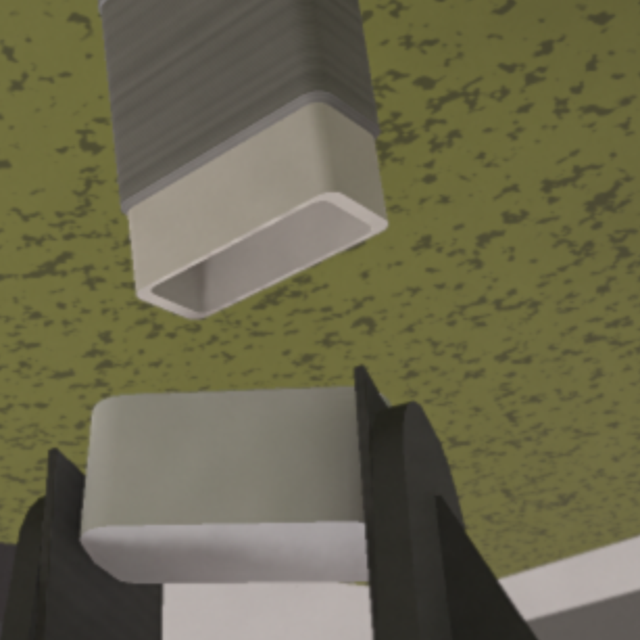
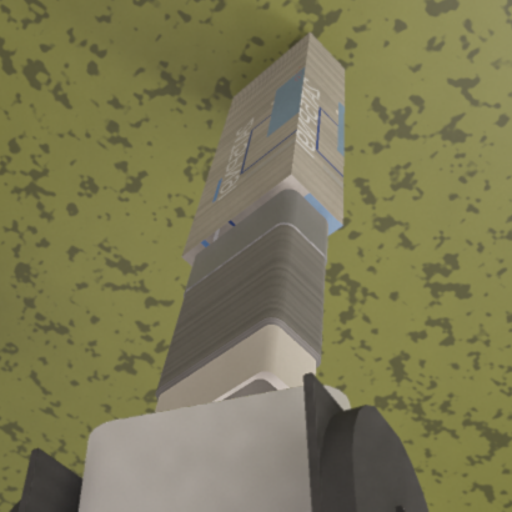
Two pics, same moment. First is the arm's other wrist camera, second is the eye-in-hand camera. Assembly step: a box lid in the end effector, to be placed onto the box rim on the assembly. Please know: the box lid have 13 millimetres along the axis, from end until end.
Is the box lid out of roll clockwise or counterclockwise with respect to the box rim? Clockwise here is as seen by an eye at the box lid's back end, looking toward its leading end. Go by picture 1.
clockwise
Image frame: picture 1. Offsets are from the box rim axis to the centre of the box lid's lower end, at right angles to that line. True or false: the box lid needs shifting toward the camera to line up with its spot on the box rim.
True
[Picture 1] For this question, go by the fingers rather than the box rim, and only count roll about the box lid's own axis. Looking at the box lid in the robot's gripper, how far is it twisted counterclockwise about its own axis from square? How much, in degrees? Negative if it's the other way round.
-15
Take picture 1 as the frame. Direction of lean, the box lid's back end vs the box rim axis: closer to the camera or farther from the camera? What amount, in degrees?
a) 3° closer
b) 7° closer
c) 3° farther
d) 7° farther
b
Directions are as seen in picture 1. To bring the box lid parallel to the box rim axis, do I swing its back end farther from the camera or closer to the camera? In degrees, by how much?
farther, 7°
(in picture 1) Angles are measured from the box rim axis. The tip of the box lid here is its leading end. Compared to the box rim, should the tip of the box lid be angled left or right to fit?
Left.
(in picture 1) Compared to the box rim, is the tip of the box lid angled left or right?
Right.
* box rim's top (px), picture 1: [258, 261]
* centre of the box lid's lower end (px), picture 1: [245, 425]
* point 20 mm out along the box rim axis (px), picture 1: [287, 483]
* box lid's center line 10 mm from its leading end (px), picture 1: [240, 526]
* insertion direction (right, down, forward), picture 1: [-0.11, -0.96, 0.26]
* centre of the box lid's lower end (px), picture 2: [224, 441]
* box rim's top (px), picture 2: [226, 430]
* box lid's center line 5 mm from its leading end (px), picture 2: [226, 487]
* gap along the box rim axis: 0.011 m
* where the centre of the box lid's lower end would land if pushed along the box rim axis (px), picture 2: [238, 366]
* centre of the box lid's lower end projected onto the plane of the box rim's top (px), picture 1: [231, 317]
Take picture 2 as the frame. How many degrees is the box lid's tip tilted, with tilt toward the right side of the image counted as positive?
-10°
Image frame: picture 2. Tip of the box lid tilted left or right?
Left
